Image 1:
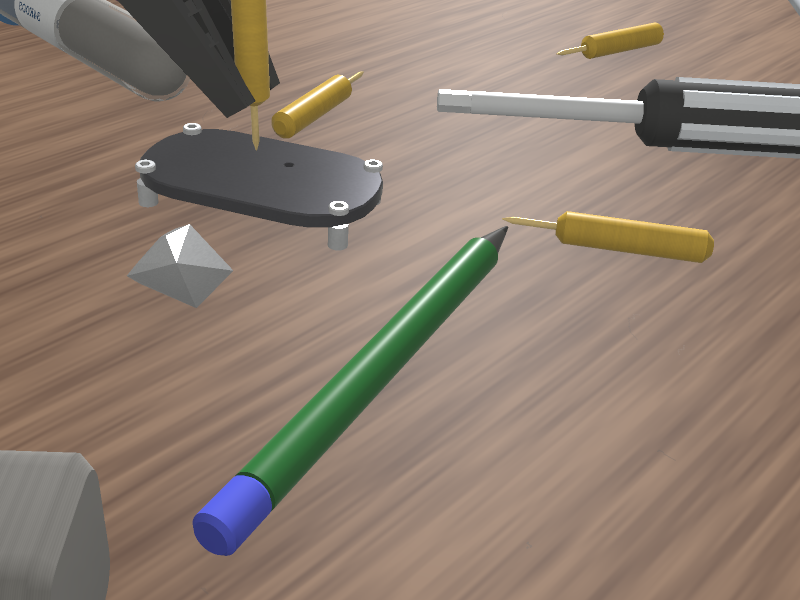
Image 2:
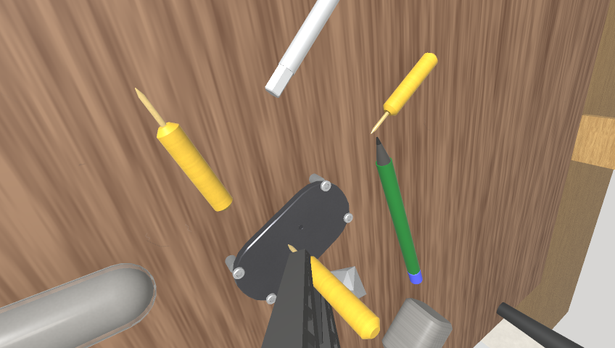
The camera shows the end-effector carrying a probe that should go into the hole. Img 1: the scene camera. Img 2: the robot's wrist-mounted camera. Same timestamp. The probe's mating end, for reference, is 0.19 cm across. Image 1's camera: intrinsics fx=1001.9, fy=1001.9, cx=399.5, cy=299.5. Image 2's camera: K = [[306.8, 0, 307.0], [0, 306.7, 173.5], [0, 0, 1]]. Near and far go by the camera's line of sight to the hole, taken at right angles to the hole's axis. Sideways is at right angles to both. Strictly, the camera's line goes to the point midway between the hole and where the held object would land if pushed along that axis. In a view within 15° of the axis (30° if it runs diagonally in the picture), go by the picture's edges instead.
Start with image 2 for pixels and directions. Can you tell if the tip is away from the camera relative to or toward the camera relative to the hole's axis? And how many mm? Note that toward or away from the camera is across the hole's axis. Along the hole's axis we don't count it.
Toward, 0.7 mm
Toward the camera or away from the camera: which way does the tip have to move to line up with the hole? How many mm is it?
Away, 0.7 mm
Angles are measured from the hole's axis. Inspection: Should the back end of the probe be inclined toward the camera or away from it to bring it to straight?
The back end should be inclined 4° toward the camera.
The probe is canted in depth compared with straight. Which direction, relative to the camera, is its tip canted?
Toward the camera
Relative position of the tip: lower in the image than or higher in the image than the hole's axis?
Lower
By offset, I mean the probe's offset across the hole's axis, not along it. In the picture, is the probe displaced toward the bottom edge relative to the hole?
Yes
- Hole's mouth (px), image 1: [289, 164]
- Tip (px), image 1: [256, 150]
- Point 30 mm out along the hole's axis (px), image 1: [288, 54]
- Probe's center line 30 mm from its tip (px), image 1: [250, 42]
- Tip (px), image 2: [288, 244]
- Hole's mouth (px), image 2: [300, 227]
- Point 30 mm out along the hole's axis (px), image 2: [341, 262]
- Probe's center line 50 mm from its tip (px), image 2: [368, 326]
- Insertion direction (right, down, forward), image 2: [-0.52, -0.31, 0.80]
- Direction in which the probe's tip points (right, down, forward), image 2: [-0.56, -0.35, 0.75]
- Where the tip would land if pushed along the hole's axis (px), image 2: [285, 242]
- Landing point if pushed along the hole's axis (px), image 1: [256, 157]
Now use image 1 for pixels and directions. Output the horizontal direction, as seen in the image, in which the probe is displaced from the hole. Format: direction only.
left
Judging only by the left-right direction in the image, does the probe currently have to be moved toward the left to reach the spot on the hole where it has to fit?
No
